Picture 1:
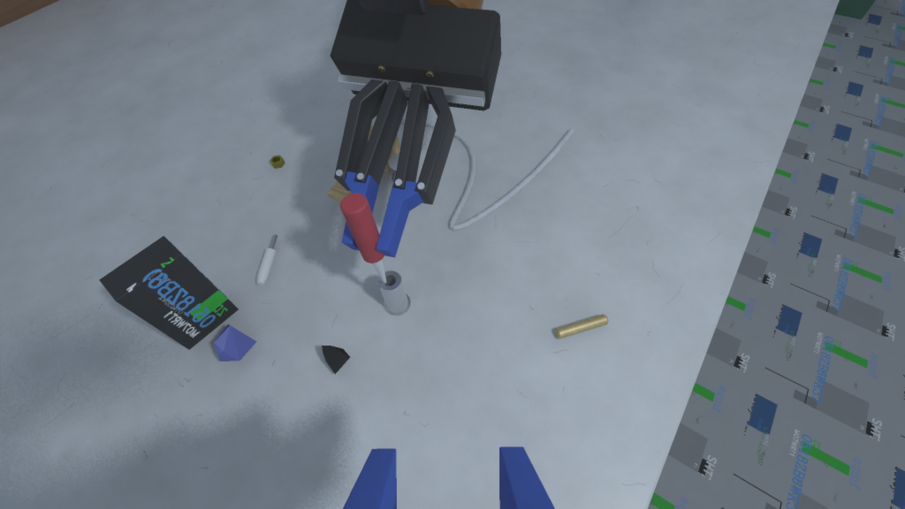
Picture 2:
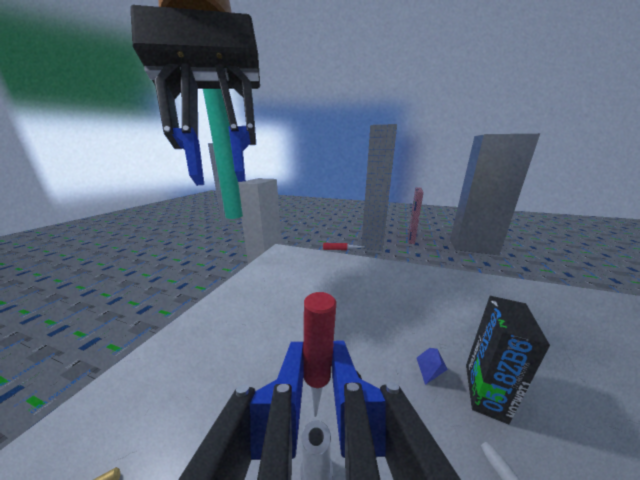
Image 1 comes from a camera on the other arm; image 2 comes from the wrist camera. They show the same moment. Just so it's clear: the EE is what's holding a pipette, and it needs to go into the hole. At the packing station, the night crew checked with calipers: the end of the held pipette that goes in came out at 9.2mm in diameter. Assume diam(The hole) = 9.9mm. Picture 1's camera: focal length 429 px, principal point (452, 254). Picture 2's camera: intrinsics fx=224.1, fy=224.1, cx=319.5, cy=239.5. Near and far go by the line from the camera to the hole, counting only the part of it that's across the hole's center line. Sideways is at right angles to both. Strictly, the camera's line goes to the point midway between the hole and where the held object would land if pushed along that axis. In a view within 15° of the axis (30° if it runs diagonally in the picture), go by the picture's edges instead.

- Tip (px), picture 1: (385, 282)
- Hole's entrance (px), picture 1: (389, 280)
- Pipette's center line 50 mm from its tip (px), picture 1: (369, 242)
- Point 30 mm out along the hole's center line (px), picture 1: (382, 259)
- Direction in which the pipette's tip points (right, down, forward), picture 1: [0.08, 0.57, 0.82]
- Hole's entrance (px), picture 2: (316, 436)
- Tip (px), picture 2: (315, 415)
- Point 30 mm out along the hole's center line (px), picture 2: (315, 405)
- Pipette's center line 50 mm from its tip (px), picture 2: (317, 359)
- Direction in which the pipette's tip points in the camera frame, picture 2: [-0.03, 0.92, 0.39]
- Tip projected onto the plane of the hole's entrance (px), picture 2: (315, 424)
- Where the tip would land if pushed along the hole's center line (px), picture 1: (387, 288)

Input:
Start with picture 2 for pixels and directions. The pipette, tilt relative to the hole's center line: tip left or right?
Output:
Left

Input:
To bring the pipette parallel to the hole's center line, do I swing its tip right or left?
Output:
Right

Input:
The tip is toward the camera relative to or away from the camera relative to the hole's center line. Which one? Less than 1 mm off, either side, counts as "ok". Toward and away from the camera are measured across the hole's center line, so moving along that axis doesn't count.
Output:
Away

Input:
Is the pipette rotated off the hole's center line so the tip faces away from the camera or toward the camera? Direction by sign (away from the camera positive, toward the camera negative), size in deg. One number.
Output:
1

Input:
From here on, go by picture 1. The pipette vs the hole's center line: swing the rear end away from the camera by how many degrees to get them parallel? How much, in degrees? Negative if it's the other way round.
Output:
-2

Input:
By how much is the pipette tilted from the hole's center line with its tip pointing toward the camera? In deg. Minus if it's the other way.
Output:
2
